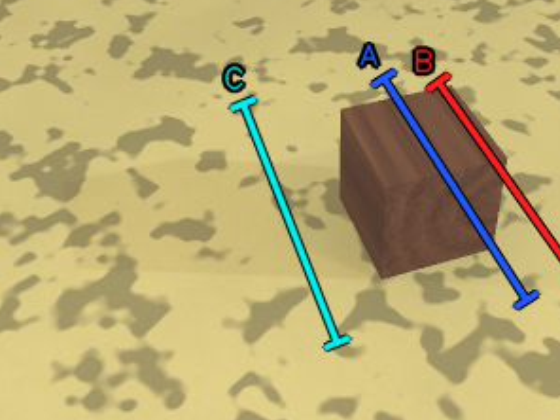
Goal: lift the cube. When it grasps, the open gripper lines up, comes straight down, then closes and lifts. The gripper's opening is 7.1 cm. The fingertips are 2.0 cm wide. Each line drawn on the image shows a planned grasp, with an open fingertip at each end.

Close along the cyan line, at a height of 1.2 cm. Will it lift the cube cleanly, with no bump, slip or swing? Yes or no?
No
